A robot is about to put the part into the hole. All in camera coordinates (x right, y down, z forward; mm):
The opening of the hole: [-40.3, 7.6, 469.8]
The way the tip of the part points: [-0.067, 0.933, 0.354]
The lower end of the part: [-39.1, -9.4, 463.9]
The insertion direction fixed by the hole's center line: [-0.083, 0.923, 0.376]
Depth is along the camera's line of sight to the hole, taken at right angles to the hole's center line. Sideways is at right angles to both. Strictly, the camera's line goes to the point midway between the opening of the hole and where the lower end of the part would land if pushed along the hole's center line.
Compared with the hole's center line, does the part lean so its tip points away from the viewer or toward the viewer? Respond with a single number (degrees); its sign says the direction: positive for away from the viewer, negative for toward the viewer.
-1
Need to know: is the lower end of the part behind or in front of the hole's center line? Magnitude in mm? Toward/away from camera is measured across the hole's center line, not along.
1.0 mm behind
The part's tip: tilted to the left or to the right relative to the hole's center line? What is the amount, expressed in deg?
1 degree right
